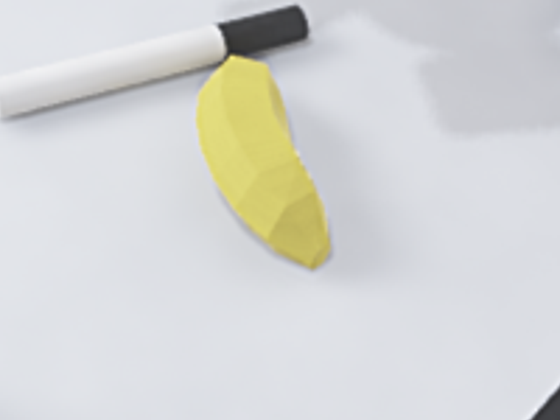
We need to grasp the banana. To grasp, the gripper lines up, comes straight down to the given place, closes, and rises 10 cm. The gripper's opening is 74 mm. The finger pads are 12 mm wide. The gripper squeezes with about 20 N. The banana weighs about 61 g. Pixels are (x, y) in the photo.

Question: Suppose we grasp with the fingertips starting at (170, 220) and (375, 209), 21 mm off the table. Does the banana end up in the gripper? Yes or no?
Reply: No
